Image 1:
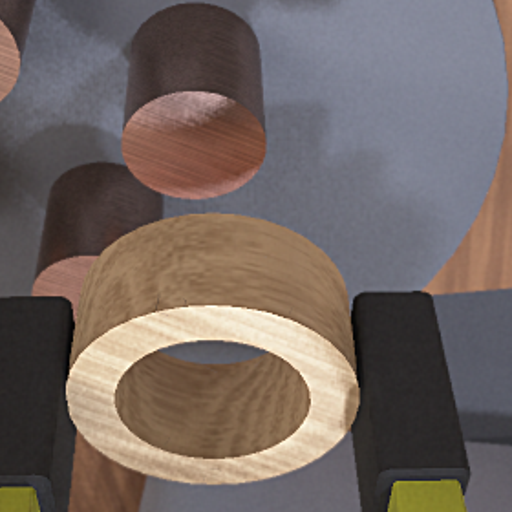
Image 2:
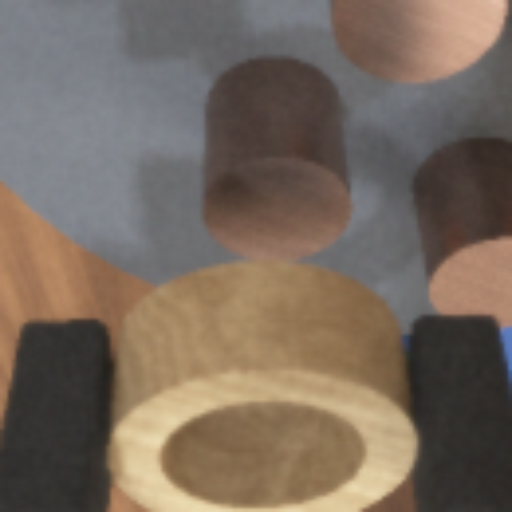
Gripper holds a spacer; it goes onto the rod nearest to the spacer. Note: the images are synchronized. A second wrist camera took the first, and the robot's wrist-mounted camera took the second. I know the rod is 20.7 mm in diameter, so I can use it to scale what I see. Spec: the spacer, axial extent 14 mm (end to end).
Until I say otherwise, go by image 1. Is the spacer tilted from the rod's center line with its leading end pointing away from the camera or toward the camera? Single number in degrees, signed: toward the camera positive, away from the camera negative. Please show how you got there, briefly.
If it were straight, the spacer would be seen about 51° from end-on
It's seen about 49° from end-on
Its back end leans 51 - 49 = 2° toward the camera, so its leading end points away from the camera
=> -2
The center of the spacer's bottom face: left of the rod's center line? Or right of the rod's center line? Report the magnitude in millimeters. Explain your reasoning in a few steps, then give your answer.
Leading end at (214, 307), rod at (193, 147)
Gap along the axis ≈ 25.9 mm
Pushed straight on, it lands at (213, 166)
Its miss has a component of 19.8 px right
Scale that way ≈ 6.95 px/mm
Offset = 19.8 / 6.95 = 2.8 mm
=> 2.8 mm right
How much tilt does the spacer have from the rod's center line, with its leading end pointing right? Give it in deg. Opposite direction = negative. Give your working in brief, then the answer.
Leading end at (214, 307)
10 mm back along its center line: (213, 373)
If it were straight, that would be at (214, 375)
The difference has a component of 1.5 px left
At about 8.48 px/mm, that's 1.5 / 8.48 = 0.2 mm
Its back end leans asin(0.2 / 10) = 1° that way, so its leading end points right
=> 1
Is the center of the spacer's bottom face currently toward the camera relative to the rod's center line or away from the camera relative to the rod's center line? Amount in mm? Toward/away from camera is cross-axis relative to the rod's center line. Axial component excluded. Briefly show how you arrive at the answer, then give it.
Image 1: leading end at (214, 307), rod at (193, 147)
Image 2: leading end at (259, 349), rod at (276, 211)
Let g be the gap along the axis, d the offset away from image 1's camera, and s the offset to the right in image 1
s ≈ 2.9 mm
In image 1 it looks 20.1 mm out along the axis: 0.67 g + 0.74 d - 0.01 s = 20.1
In image 2 it looks 16.2 mm out along the axis: 0.72 g - 0.69 d - 0.03 s = 16.2
Solving: g = 26.1 mm, d = 3.6 mm
=> 3.6 mm away
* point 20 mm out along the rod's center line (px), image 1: (192, 252)
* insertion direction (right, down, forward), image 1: [-0.01, -0.64, 0.77]
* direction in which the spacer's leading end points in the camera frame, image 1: [0.00, -0.62, 0.78]
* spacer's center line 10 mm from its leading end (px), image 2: (262, 425)
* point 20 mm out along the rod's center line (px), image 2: (281, 328)
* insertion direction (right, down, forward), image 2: [-0.03, -0.66, 0.75]
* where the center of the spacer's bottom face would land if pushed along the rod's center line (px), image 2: (256, 193)
